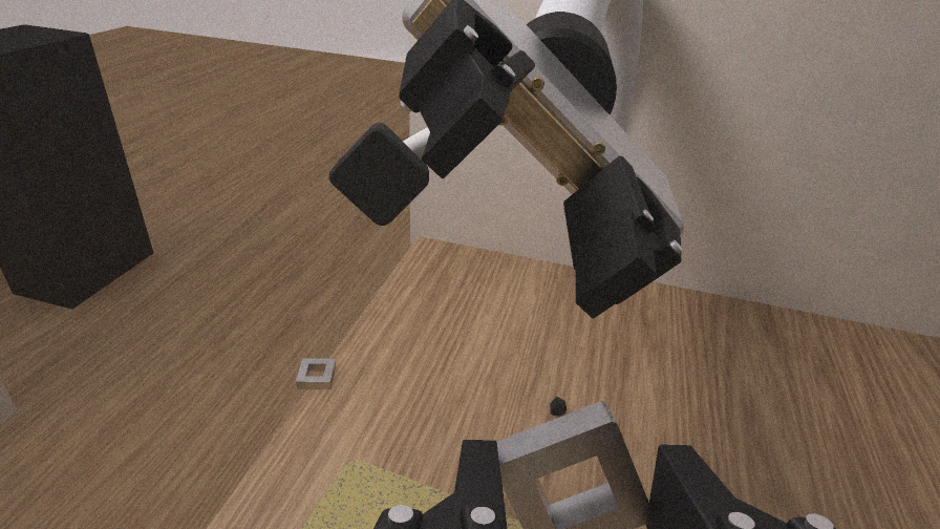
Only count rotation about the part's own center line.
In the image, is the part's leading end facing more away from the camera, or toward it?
away

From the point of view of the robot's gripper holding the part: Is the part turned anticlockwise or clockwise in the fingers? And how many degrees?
26° anticlockwise
